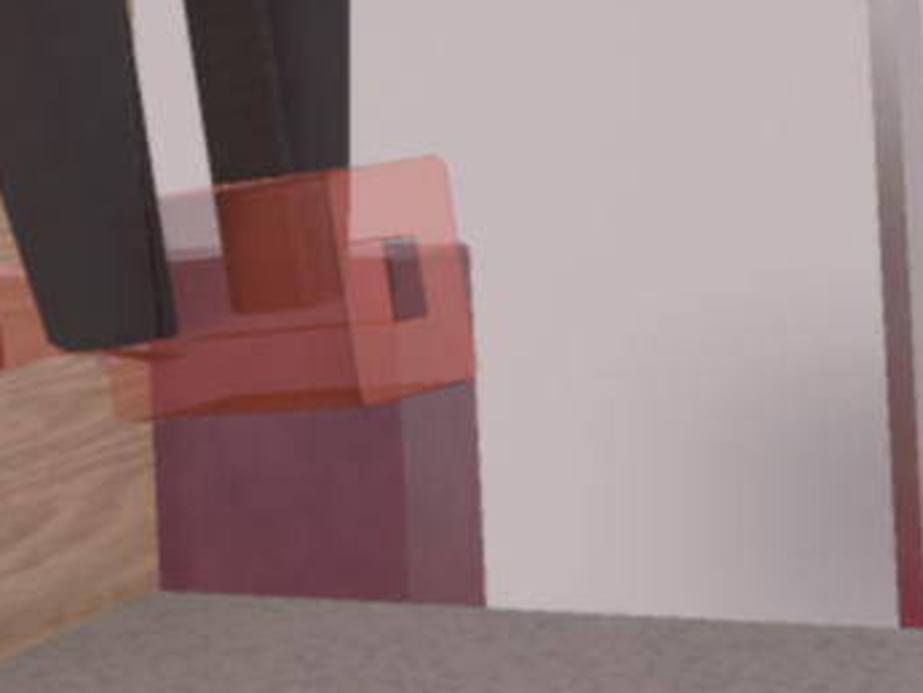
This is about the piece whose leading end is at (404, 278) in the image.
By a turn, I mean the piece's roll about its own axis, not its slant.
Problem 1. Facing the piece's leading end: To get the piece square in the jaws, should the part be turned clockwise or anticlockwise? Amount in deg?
0 degrees
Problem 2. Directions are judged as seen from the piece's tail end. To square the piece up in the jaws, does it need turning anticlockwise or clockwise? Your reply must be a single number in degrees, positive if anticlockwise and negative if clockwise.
0
